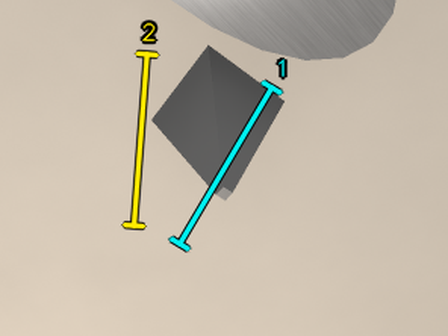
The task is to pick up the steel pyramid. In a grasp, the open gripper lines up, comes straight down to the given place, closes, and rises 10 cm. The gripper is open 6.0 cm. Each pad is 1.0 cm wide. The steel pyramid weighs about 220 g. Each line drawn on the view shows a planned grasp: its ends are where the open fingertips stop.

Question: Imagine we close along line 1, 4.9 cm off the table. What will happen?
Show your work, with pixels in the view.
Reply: Open fingertips: [179, 243] and [271, 87]
Way in: clear.
The fingers overlap it by 1.1 cm from their tips.
Width at the pads: 1.0 cm
Once gripped, the pads press on it about 15° from head-on.
Weight: about 220 g
Center of mass: [218, 129], 0.0 cm horizontally from the middle of where it's gripped
The pads can hold that.
Answer: It's held firmly, and lifts cleanly.
